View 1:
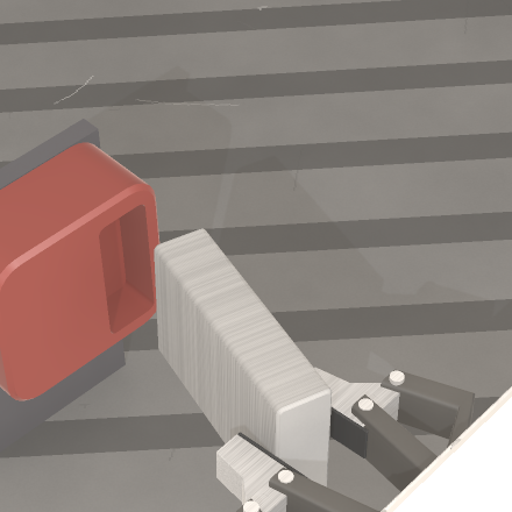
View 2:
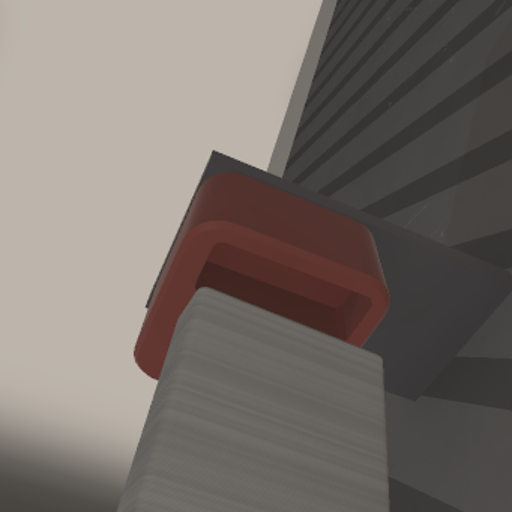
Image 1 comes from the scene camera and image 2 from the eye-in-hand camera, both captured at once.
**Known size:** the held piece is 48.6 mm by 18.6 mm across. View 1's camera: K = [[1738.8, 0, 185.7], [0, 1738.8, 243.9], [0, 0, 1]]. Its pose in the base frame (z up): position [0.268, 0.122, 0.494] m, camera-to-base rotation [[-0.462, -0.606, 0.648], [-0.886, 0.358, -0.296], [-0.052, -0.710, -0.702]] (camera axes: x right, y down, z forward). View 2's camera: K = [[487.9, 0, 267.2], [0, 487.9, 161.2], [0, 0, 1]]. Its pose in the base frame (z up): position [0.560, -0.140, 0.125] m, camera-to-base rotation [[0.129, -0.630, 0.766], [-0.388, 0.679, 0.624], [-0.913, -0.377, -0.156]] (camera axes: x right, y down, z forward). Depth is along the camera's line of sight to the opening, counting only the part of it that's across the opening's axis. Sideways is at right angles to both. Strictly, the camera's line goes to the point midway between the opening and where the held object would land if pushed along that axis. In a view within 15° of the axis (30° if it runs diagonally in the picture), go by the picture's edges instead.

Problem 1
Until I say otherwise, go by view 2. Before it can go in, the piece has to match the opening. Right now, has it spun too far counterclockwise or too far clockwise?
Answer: clockwise
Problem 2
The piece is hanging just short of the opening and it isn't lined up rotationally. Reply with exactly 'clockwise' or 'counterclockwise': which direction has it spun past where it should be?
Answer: clockwise
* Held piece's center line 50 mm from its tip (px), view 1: [255, 390]
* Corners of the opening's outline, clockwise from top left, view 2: [216, 239], [376, 299], [344, 344], [191, 290]
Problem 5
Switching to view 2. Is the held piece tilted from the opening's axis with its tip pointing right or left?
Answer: Right
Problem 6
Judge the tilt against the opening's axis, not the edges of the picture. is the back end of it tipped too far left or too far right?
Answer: left
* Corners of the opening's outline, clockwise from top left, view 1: [98, 231], [144, 201], [154, 306], [111, 336]
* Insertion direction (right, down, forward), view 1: [-0.67, -0.50, 0.55]
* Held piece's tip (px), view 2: [280, 337]
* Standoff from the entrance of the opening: 0.0214 m
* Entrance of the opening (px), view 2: [283, 295]
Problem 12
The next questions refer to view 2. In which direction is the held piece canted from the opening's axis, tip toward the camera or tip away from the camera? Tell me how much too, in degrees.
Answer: Toward, 12.9 degrees
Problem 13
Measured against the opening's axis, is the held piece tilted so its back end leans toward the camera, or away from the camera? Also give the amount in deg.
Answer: Away, 12.9 degrees
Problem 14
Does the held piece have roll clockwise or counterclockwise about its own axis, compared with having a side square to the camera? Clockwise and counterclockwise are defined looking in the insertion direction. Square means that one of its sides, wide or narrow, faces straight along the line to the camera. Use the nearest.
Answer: Clockwise
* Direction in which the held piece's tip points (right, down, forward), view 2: [0.14, -0.63, 0.77]
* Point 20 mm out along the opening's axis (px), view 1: [167, 301]
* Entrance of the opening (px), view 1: [127, 270]
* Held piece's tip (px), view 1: [180, 289]
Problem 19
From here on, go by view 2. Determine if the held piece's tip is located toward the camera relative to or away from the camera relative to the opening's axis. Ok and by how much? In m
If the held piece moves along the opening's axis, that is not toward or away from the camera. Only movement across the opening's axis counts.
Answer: Toward, 0.0056 m
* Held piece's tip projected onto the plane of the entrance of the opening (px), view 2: [280, 279]
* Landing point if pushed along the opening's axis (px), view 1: [137, 256]
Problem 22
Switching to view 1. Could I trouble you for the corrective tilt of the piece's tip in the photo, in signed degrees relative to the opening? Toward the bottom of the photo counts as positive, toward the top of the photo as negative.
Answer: +12.1°
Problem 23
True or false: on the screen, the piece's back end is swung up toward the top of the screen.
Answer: False
